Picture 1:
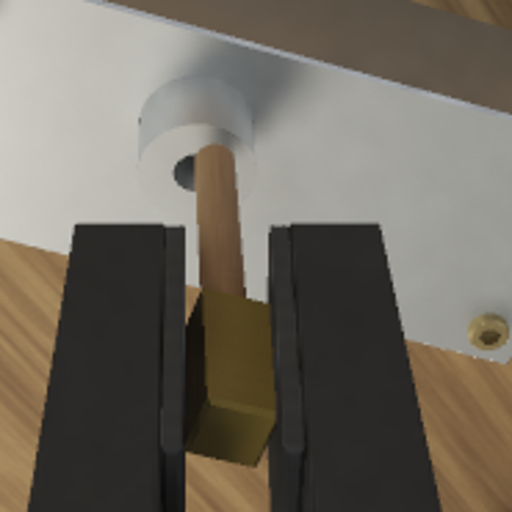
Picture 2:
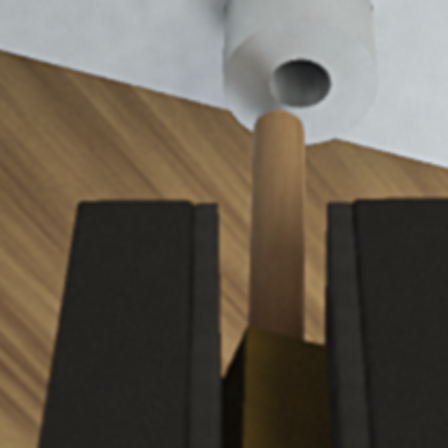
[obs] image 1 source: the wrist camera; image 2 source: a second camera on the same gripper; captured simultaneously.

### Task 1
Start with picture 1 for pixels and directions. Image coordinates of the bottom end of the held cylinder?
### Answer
(214, 160)
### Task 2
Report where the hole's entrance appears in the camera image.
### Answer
(197, 173)
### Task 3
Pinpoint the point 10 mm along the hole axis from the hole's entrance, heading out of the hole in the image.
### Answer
(198, 226)
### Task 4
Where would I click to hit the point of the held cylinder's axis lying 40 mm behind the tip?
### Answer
(230, 407)
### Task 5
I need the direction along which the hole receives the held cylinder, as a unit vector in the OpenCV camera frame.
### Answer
[-0.01, -0.51, 0.86]
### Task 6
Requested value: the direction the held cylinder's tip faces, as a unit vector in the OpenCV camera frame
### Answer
[-0.03, -0.49, 0.87]
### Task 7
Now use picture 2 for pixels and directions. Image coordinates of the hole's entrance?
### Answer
(300, 83)
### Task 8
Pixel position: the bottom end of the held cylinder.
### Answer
(278, 130)
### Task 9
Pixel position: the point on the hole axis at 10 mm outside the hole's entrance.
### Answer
(302, 155)
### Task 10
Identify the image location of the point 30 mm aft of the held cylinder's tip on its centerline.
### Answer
(275, 384)
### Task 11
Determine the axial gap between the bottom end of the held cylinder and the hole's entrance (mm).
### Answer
2.3 mm
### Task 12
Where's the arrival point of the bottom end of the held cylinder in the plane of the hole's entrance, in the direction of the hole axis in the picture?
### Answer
(278, 114)
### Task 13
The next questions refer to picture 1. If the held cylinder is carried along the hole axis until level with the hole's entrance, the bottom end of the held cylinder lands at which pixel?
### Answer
(214, 149)
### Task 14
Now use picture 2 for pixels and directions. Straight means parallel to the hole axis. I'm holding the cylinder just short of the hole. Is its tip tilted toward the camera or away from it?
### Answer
Toward the camera.
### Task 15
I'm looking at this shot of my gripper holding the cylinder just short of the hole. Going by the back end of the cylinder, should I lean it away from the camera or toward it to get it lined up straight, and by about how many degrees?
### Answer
Toward the camera, 2°
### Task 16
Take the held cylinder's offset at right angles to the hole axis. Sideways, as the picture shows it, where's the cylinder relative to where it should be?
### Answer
Too far left
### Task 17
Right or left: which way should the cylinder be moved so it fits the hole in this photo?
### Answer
right
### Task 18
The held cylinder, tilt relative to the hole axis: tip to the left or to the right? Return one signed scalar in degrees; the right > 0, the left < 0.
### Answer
1
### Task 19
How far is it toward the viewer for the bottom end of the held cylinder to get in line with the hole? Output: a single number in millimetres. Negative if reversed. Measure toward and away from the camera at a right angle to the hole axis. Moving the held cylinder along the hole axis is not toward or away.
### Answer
3.4
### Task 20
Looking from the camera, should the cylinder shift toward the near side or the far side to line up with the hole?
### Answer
Near side
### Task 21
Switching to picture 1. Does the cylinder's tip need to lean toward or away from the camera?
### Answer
It needs to lean toward the camera.
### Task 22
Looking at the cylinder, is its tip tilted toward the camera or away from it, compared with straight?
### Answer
away
